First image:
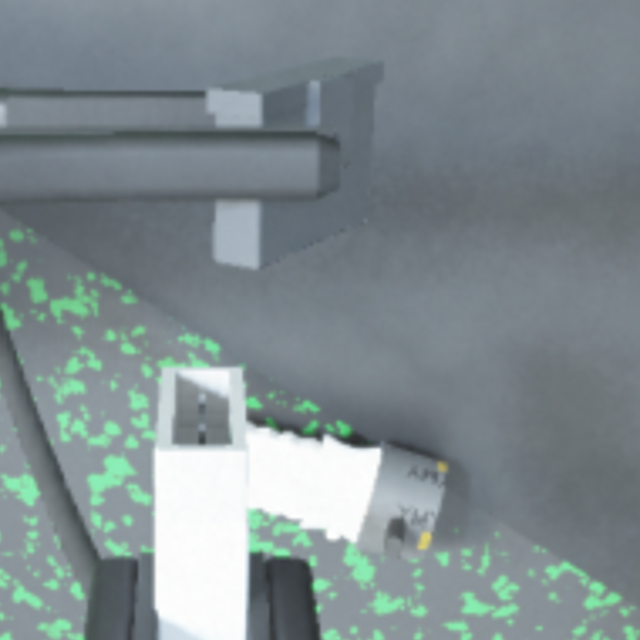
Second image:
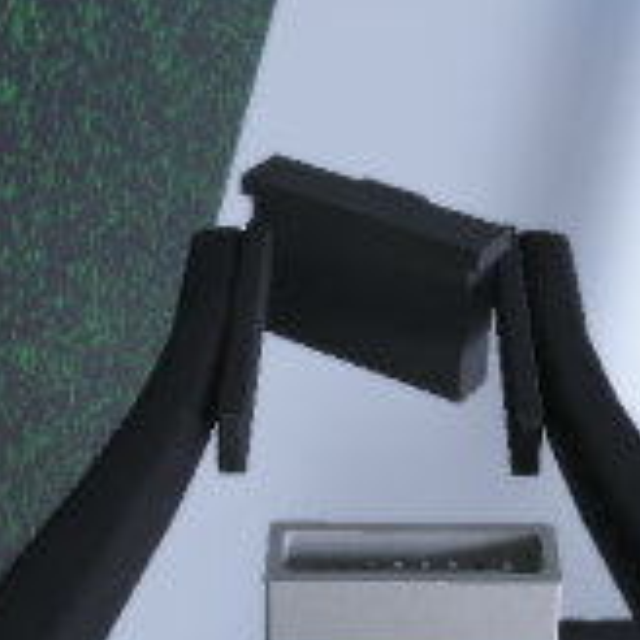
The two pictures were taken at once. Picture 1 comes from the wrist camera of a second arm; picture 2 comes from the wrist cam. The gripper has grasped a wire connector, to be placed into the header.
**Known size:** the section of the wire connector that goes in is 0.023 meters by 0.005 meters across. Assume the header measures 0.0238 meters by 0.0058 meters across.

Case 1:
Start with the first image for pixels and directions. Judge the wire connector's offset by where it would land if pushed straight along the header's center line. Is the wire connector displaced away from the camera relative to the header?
Yes

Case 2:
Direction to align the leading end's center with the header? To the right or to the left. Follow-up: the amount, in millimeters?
Left, 9.0 mm

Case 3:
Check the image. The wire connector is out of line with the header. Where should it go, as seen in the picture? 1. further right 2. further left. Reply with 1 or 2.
2

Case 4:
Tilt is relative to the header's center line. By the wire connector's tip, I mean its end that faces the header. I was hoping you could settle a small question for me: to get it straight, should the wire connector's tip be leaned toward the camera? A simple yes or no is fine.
Yes

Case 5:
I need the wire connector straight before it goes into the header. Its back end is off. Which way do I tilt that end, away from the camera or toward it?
Away from the camera.

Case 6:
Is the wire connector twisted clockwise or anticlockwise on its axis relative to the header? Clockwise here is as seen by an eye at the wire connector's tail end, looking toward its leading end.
Clockwise

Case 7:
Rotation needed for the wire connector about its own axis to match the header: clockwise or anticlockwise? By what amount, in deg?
Anticlockwise, 32°

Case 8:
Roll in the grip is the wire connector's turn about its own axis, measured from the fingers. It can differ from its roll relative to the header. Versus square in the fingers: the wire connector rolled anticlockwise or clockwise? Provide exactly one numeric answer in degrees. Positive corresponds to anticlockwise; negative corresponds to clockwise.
-32

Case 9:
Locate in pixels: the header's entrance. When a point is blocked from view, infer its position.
(202, 405)

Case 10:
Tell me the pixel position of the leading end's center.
(295, 241)

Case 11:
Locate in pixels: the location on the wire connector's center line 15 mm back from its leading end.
(300, 82)

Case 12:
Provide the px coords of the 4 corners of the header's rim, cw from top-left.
(175, 371), (229, 371), (233, 445), (170, 445)

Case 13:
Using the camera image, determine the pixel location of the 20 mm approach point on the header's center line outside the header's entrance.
(202, 202)

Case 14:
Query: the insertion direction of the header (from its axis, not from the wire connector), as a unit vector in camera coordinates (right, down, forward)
[0.00, 0.91, 0.41]

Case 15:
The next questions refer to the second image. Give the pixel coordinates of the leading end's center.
(365, 354)

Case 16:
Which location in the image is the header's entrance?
(412, 551)

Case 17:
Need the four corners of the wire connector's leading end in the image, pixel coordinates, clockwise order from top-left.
(247, 327), (278, 305), (488, 382), (460, 407)

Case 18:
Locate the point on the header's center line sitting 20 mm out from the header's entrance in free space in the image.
(416, 365)

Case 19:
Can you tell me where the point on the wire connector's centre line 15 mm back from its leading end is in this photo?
(372, 208)

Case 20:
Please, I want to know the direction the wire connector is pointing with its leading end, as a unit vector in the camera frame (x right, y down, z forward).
[-0.05, 0.88, 0.47]

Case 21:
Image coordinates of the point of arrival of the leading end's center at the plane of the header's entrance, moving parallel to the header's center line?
(364, 491)

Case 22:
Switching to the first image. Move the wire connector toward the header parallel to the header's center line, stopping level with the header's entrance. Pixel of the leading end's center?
(291, 392)

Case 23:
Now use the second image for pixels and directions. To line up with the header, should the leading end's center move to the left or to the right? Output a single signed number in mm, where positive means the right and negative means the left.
4.6

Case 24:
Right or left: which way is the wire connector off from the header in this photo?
It's off to the left.
